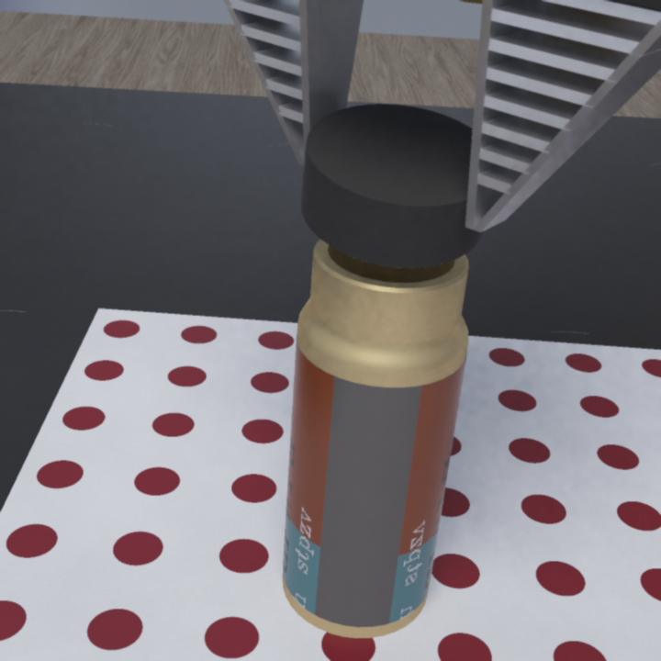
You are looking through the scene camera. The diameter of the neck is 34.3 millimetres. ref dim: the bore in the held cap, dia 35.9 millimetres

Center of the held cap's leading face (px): (392, 212)
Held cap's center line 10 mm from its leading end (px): (399, 172)
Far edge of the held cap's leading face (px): (398, 164)
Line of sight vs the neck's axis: 65°
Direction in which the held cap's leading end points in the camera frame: [-0.10, 0.75, 0.65]
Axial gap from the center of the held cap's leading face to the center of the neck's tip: 10 mm
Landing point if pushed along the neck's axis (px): (387, 255)
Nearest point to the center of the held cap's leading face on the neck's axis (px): (396, 210)

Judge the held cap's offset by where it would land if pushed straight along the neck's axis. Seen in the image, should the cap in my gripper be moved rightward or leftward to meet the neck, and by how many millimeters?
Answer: Rightward, 1 mm

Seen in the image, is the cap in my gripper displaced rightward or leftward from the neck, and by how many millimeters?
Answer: Leftward, 1 mm

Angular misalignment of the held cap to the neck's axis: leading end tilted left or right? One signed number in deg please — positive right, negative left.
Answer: -3

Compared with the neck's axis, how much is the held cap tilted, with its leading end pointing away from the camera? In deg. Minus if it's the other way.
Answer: 11

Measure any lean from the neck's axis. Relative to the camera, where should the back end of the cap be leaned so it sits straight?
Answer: Away from the camera
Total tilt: 11°
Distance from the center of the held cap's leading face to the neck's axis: 1 mm
